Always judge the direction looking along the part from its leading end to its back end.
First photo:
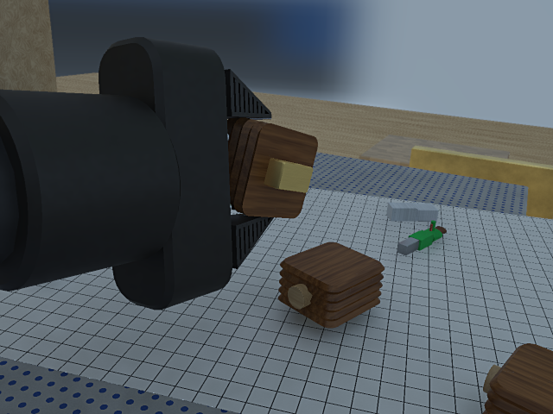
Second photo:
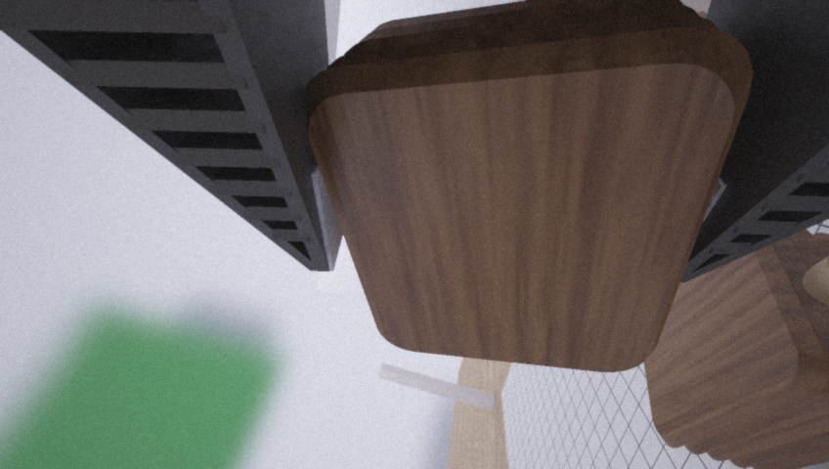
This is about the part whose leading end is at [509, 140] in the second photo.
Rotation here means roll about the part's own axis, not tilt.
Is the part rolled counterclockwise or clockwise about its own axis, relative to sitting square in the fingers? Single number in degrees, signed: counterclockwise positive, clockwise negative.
-11

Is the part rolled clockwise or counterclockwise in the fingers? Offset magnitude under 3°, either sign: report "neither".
Clockwise

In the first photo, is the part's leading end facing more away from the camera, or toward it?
Toward
